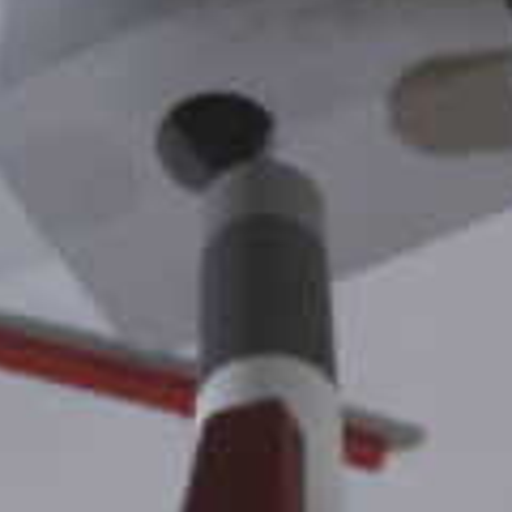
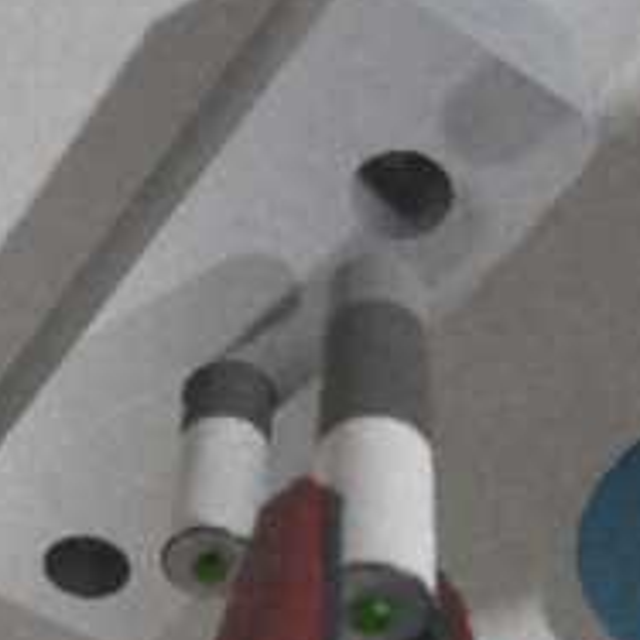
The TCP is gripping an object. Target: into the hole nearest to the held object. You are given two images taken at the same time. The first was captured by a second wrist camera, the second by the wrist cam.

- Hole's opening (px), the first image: (219,145)
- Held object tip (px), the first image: (263,210)
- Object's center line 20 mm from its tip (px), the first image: (266,360)
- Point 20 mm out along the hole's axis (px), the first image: (214,278)
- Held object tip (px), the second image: (376,294)
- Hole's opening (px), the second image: (400,195)
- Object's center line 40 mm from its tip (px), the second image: (371,574)
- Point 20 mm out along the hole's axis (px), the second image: (402,302)
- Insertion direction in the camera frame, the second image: [0.01, -0.60, 0.80]
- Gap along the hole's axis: 13 mm
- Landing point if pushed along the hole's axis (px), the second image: (376,224)
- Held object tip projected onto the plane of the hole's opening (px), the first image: (262,125)

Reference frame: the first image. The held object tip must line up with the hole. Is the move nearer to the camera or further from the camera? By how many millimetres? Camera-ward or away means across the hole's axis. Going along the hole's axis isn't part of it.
Further, 2 mm

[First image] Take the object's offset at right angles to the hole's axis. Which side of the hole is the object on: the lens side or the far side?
the lens side

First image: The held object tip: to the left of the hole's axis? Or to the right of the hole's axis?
Right

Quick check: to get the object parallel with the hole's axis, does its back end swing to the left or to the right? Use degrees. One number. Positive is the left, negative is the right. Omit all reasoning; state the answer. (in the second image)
-1
